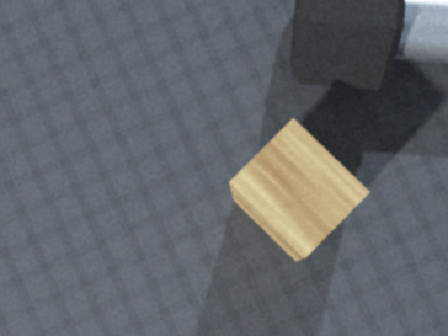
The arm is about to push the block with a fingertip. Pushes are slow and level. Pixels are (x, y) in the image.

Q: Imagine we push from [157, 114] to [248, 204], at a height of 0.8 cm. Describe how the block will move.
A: It slides, and turns counterclockwise by about 15° (seen from above).
